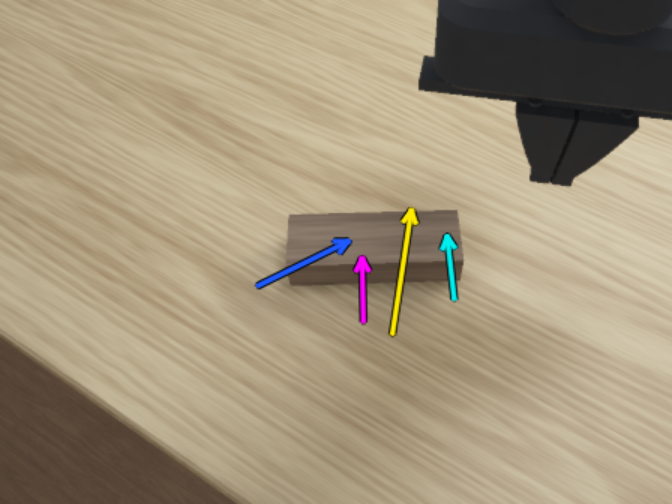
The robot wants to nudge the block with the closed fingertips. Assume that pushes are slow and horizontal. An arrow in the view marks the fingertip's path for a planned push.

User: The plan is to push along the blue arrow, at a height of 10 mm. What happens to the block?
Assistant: It slides, and turns clockwise by about 10° (seen from above).
